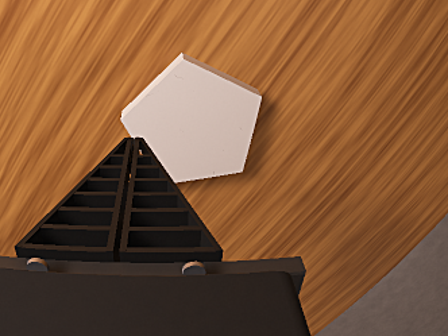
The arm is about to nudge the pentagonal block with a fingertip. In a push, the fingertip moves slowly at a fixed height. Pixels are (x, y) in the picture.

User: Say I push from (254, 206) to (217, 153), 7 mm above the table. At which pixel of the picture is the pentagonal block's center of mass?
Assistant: (193, 124)

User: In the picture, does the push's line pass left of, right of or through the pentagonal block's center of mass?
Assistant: Through it

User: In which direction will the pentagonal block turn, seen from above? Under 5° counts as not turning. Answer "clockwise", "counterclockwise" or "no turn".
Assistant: no turn
